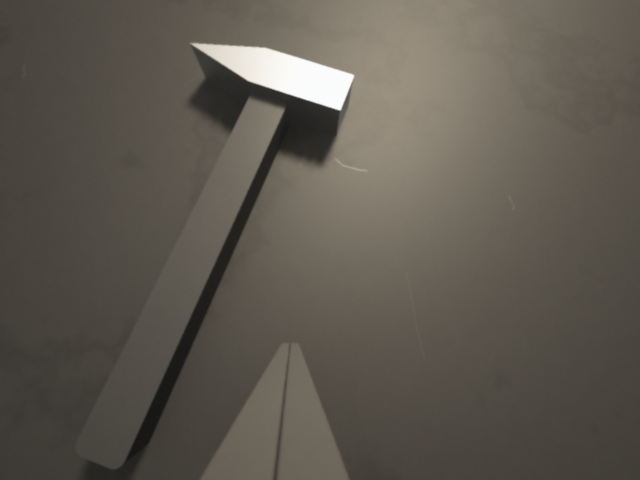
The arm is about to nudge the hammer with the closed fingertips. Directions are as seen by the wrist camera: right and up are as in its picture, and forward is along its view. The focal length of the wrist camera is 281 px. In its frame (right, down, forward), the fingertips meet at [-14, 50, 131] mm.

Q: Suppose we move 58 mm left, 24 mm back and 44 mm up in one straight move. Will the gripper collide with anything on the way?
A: No.

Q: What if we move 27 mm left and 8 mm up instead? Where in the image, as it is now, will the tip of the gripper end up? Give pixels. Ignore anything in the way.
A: [232, 329]
